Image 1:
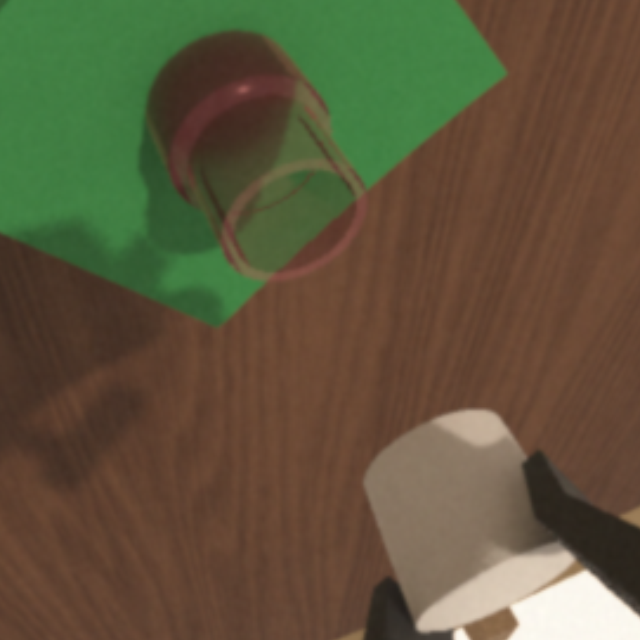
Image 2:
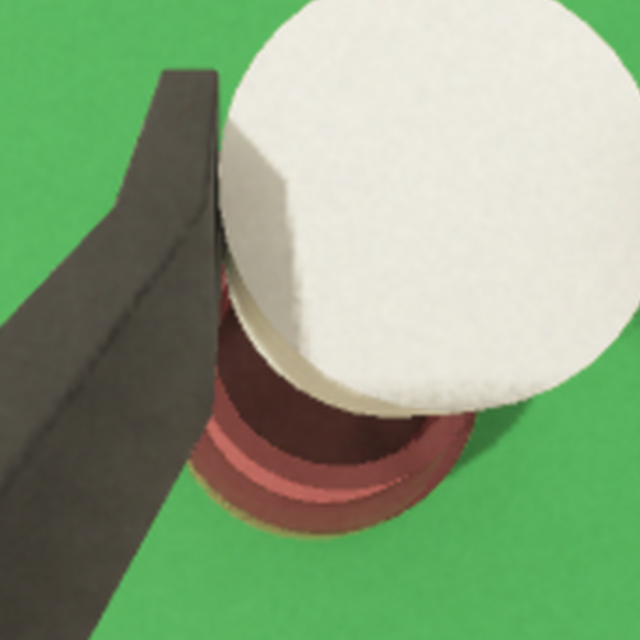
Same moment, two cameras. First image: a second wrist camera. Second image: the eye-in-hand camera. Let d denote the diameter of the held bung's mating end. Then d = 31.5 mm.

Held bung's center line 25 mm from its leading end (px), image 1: [491, 569]
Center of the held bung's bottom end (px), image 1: [434, 456]
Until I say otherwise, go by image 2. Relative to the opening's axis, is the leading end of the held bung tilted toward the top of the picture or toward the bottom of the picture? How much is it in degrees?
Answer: Up, 0.2 degrees
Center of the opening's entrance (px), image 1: [296, 223]
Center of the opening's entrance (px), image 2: [339, 337]
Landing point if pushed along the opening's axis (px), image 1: [293, 216]
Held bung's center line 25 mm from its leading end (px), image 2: [435, 192]
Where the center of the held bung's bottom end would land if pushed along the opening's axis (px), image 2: [331, 354]
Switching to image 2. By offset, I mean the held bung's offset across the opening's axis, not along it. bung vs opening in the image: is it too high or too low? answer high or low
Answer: low
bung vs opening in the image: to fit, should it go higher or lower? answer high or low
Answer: high
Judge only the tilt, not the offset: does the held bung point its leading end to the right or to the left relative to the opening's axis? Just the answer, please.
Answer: Left
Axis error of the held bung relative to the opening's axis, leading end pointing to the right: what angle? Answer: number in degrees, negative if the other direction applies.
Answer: -3.0
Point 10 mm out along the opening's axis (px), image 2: [345, 326]
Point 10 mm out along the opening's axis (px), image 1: [311, 248]
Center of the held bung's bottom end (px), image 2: [387, 250]
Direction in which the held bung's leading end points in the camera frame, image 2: [-0.10, 0.28, 0.96]
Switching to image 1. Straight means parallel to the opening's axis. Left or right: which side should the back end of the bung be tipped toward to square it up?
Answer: Right
